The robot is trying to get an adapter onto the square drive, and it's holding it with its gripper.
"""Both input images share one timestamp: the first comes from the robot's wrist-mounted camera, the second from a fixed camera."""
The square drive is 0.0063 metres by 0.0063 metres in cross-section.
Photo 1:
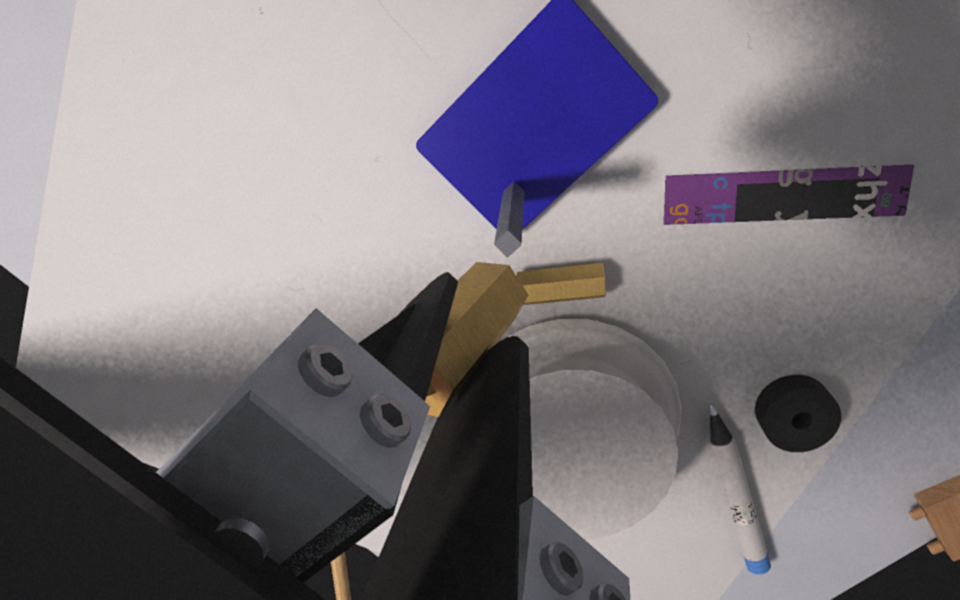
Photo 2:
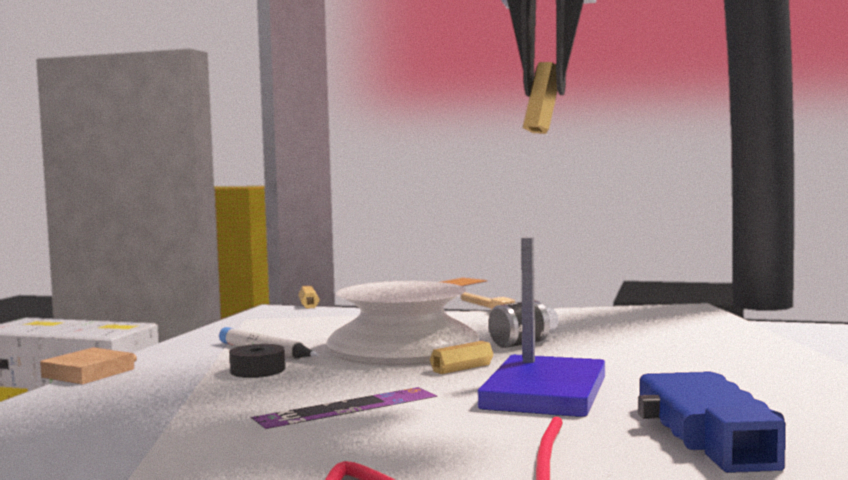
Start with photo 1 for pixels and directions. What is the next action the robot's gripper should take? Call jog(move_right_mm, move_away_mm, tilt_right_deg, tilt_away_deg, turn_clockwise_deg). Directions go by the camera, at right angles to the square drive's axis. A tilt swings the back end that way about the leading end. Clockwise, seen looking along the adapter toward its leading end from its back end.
jog(1.4, 8.0, 20, -11, -10)
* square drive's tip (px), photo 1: [507, 244]
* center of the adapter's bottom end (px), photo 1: [496, 290]
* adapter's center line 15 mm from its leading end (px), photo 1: [466, 323]
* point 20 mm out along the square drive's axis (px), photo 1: [505, 265]
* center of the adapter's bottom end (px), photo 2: [535, 129]
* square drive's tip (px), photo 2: [527, 237]
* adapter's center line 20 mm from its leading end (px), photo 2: [542, 95]
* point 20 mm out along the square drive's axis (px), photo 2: [527, 201]
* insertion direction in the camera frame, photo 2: [0.02, 0.99, 0.10]
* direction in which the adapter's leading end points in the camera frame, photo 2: [-0.24, 0.95, -0.18]
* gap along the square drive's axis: 60 mm
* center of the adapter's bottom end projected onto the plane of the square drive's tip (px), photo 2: [536, 238]
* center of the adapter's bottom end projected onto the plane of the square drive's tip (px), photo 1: [506, 218]
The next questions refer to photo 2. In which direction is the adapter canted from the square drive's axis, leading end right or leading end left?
left
